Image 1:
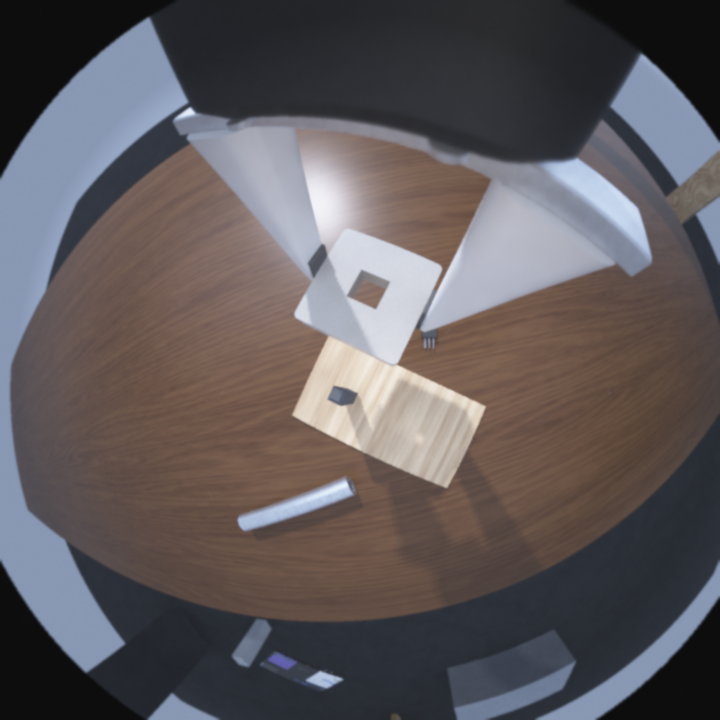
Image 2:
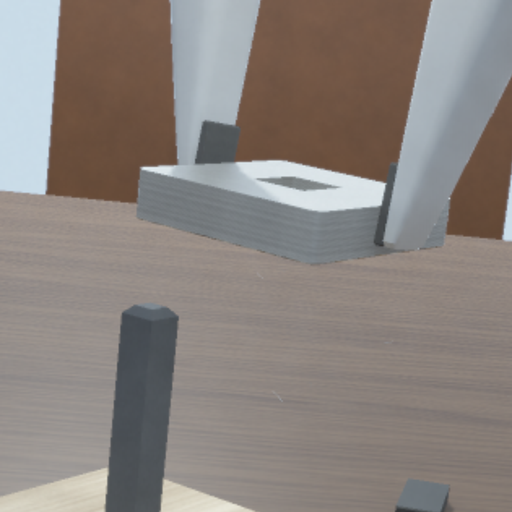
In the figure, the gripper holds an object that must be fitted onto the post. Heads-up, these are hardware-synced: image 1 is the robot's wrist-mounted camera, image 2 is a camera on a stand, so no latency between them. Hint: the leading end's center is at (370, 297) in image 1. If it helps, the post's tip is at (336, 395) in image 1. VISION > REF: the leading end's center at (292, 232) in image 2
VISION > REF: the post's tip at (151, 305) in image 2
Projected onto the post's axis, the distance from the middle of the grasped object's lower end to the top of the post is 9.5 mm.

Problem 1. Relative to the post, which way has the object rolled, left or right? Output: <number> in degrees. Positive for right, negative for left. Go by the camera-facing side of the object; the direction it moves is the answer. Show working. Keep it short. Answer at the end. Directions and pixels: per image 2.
Across its leading end, its midline runs from (207, 210) to (384, 255)
Matched to the post, that would run from (205, 210) to (386, 255)
So it's rolled about 2° left
=> -2

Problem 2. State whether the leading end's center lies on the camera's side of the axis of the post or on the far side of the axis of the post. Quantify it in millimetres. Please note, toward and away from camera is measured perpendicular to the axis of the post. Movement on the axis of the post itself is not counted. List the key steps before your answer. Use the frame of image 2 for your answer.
Leading end at (292, 232), post at (151, 305)
Gap along the axis ≈ 9.5 mm
Pushed straight on, it lands at (287, 280)
Its miss has a component of 39.0 px away from the camera
Scale that way ≈ 1.1 px/mm
Offset = 39.0 / 1.1 = 35.5 mm
=> 35.5 mm to the far side

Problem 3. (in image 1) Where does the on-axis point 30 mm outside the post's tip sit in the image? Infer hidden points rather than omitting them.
(316, 395)

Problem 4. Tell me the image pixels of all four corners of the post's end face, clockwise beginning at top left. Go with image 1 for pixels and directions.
(334, 389), (342, 393), (338, 401), (330, 397)

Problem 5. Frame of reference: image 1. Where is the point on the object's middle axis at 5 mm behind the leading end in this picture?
(369, 293)

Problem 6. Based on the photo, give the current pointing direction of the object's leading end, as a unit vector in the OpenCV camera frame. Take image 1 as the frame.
[0.07, 0.08, 0.99]

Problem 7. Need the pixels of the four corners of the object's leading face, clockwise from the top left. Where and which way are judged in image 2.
(130, 217), (275, 204), (448, 246), (312, 266)

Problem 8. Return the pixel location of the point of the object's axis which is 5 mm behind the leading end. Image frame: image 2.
(295, 206)

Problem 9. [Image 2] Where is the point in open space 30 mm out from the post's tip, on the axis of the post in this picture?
(166, 129)

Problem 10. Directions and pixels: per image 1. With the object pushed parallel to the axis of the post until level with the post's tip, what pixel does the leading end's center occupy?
(371, 305)

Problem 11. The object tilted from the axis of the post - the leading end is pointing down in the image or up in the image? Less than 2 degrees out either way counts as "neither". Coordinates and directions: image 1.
neither

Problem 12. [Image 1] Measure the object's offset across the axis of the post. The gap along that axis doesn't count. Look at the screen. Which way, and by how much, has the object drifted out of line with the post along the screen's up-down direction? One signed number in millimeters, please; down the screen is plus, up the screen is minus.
-40.0 mm

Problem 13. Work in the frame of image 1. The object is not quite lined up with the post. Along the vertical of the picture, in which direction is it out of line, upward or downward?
Upward
